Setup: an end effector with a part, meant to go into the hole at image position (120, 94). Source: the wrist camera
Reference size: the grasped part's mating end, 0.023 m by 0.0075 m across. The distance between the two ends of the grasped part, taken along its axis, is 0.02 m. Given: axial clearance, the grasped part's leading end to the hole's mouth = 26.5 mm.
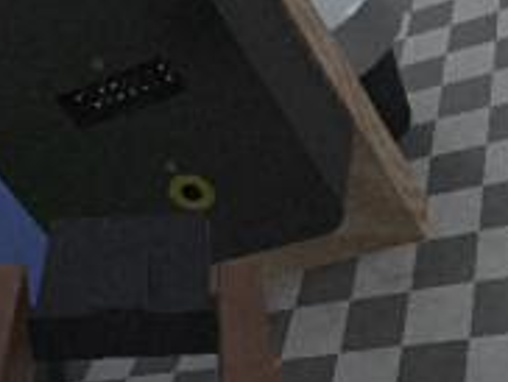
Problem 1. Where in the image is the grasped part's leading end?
[131, 234]

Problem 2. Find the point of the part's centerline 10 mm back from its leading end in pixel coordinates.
[127, 282]

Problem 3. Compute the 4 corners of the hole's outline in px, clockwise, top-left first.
[53, 97], [165, 54], [190, 90], [79, 130]

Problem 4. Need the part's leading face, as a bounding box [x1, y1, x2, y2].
[50, 210, 210, 256]

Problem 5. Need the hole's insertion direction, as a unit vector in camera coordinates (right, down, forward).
[0.21, -0.56, 0.80]

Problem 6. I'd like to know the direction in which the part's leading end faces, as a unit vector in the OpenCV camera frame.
[0.00, -0.50, 0.87]

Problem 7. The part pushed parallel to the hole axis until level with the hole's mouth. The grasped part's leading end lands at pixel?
[172, 122]

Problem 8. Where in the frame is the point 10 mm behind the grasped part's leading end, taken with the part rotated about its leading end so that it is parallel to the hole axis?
[112, 285]

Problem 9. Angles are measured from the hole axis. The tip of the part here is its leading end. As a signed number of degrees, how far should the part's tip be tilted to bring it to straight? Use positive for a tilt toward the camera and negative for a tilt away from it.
+9°

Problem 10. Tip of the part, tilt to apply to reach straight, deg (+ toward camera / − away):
9°

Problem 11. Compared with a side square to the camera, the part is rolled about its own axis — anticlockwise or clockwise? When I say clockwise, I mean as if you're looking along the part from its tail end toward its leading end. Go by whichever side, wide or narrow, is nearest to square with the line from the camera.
Anticlockwise

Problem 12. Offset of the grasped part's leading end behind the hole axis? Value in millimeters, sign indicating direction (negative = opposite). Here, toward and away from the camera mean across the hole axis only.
1.5

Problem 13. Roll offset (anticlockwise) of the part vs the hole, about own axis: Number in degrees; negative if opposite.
-27

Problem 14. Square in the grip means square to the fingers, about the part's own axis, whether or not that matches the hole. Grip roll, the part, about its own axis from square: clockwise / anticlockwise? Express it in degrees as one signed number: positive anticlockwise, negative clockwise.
3

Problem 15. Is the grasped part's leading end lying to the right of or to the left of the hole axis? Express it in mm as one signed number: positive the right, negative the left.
10.0

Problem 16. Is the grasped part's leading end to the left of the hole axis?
No

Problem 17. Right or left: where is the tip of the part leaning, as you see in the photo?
left

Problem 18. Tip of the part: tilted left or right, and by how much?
Left by 10°
